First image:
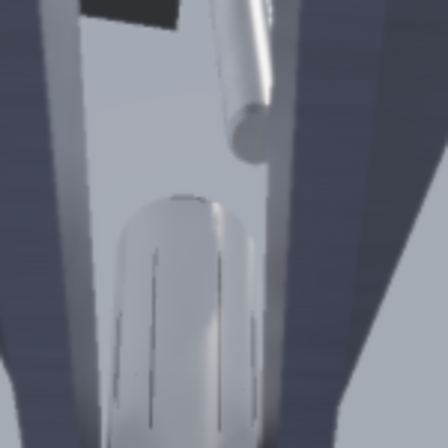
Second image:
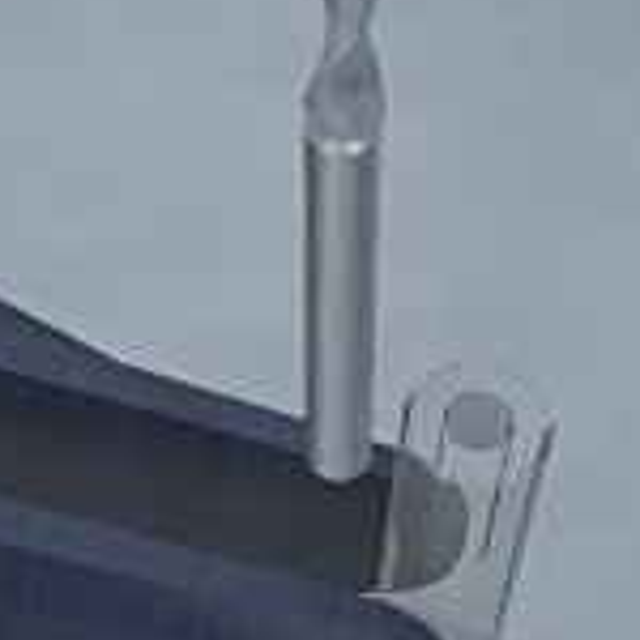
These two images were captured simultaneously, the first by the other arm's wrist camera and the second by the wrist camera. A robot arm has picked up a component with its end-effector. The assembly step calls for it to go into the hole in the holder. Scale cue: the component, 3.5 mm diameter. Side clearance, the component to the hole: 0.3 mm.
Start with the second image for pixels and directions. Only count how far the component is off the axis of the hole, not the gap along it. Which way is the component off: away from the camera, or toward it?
toward
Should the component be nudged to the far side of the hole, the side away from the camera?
Yes
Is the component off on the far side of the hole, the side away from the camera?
No
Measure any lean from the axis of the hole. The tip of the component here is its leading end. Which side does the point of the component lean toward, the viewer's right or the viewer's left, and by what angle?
The viewer's right, 3°
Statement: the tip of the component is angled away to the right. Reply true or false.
true
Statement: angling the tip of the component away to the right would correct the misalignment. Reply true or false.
false
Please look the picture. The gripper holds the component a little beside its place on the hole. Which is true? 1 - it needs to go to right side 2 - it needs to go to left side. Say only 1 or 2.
1
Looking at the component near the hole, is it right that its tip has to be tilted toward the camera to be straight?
No
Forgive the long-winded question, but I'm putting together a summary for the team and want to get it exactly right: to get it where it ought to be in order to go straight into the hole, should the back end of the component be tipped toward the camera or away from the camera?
Toward
